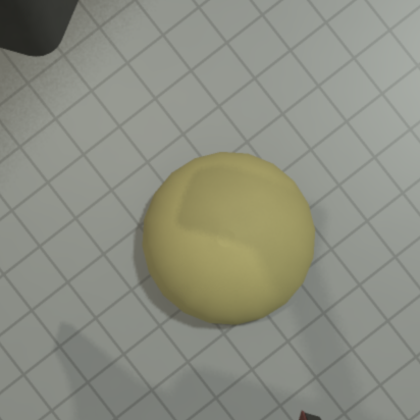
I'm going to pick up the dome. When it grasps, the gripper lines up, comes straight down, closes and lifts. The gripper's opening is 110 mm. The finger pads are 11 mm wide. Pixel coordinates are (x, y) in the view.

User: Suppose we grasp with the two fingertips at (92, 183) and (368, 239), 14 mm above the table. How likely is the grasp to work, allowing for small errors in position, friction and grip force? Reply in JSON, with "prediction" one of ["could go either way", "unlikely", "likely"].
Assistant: {"prediction": "could go either way"}
